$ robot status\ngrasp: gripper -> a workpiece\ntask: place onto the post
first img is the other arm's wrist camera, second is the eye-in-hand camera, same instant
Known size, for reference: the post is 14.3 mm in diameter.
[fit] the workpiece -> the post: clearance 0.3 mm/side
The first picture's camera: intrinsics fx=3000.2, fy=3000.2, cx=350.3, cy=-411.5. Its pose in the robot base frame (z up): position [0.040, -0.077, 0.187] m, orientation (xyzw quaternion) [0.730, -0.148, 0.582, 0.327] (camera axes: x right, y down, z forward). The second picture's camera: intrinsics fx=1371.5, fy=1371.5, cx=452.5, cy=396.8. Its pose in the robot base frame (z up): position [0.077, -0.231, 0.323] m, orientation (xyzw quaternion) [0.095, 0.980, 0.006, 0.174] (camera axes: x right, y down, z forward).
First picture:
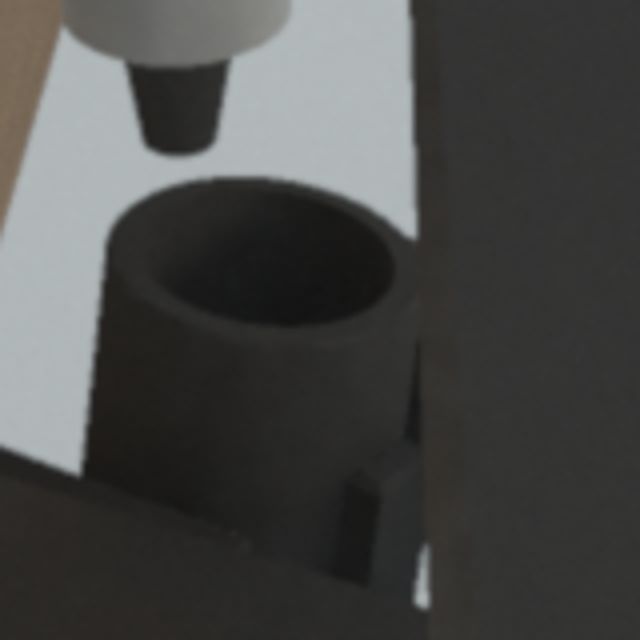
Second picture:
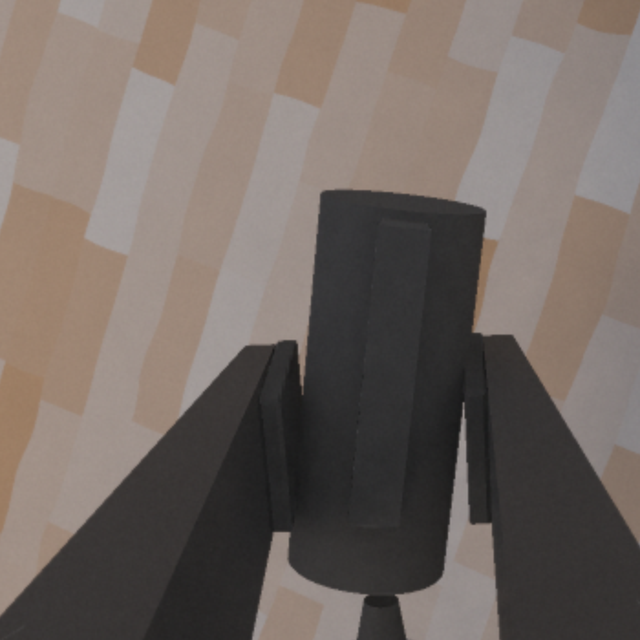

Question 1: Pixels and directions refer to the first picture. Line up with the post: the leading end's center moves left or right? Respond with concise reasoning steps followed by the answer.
Leading end at (266, 255), post at (179, 137)
Gap along the axis ≈ 6.8 mm
Pushed straight on, it lands at (265, 150)
Its miss has a component of 85.7 px right
Scale that way ≈ 17.78 px/mm
Offset = 85.7 / 17.78 = 4.8 mm
Final answer: Left
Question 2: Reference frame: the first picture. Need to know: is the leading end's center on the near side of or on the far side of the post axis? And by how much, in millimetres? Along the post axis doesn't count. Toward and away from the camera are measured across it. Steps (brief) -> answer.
The first picture: leading end at (266, 255), post at (179, 137)
The second picture: leading end at (365, 565), post at (381, 599)
Let g be the gap along the axis, d the offset away from the first picture's camera, and s the offset to the right in the first picture
s ≈ 4.8 mm
In the first picture it looks 6.7 mm out along the axis: 0.86 g - 0.52 d + 0.01 s = 6.7
In the second picture it looks 4.0 mm out along the axis: 0.9 g + 0.28 d - 0.35 s = 4.0
Solving: g = 6.8 mm, d = -1.6 mm
Final answer: Near side, 1.6 mm
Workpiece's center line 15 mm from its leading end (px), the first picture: (237, 479)
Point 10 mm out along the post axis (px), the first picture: (183, 288)
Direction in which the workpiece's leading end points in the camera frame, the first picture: [0.12, -0.94, -0.31]
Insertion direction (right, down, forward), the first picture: [0.00, -0.93, -0.36]
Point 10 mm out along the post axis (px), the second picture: (380, 524)
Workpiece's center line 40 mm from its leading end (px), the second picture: (401, 228)
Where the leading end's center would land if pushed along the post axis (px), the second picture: (366, 617)
